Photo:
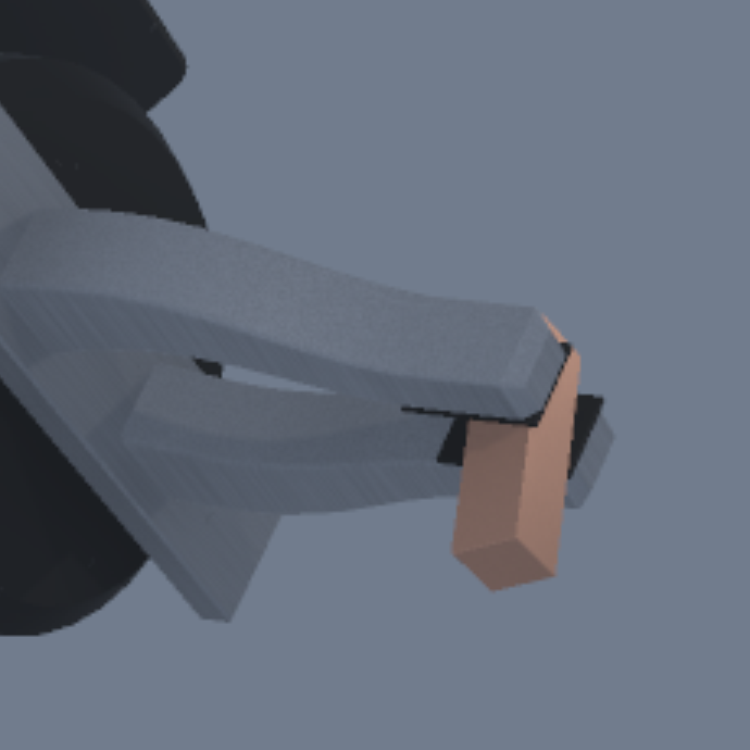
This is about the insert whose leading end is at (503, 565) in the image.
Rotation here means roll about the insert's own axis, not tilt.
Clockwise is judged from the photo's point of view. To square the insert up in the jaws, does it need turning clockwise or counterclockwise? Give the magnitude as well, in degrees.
clockwise, 10°
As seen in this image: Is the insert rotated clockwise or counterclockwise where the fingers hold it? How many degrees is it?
counterclockwise, 10°
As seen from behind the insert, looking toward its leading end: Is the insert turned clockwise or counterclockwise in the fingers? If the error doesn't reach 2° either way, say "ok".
clockwise
